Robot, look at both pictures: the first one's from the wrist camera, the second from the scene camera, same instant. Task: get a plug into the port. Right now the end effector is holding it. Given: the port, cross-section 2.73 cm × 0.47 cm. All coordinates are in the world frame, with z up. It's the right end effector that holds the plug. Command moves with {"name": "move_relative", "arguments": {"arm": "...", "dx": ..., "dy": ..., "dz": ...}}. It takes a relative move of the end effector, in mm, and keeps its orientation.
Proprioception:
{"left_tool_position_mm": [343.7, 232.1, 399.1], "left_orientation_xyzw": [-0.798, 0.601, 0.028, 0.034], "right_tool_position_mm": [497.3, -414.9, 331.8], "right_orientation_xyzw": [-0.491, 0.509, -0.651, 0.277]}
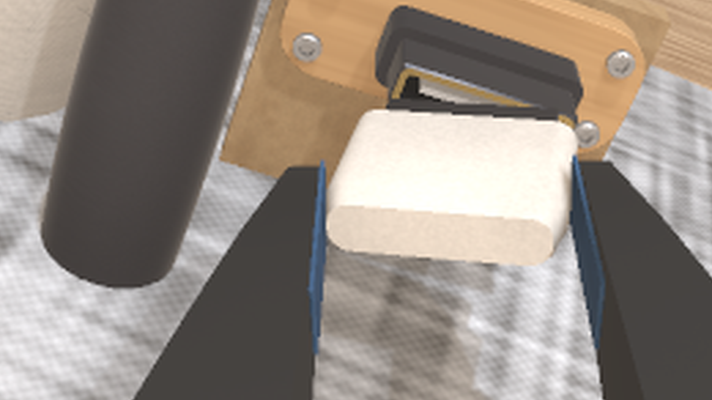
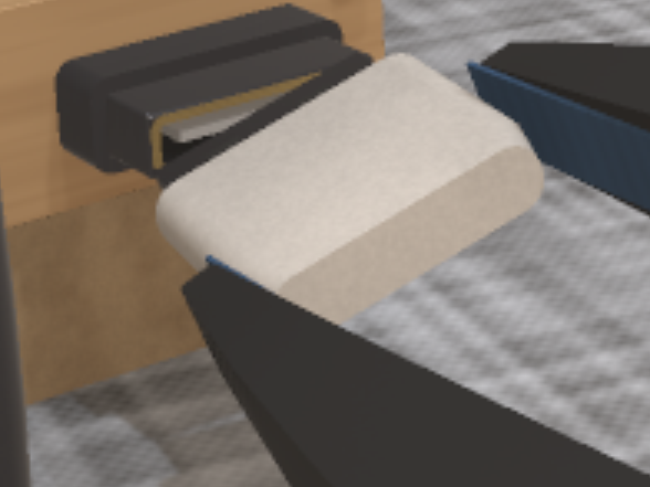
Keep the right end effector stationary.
{"name": "move_relative", "arguments": {"arm": "right", "dx": 0.0, "dy": 0.0, "dz": 0.0}}

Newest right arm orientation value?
[-0.491, 0.509, -0.651, 0.277]
